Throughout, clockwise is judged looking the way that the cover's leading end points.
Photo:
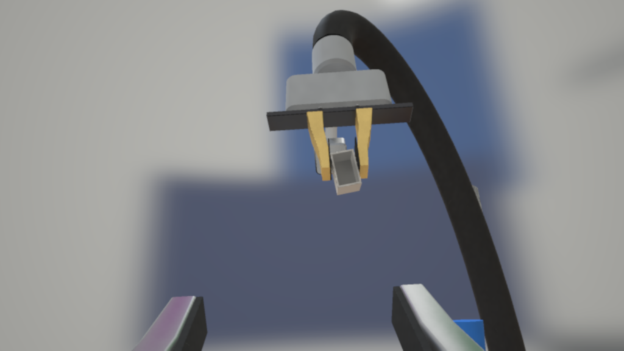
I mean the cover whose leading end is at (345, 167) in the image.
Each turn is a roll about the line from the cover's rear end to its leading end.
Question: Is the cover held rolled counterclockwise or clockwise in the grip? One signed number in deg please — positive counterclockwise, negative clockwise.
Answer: -9
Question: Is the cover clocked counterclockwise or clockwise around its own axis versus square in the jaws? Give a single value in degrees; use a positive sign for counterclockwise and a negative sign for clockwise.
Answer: -9
